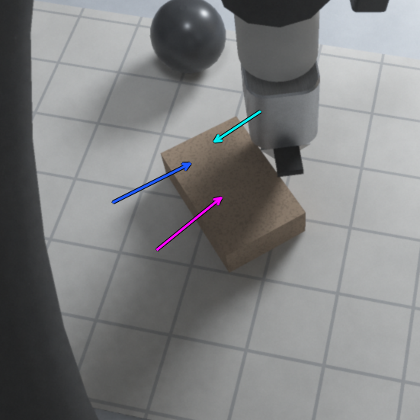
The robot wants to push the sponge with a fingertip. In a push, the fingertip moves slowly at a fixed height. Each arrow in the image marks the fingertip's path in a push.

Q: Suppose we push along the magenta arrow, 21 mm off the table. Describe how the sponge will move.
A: It slides along with almost no turn.
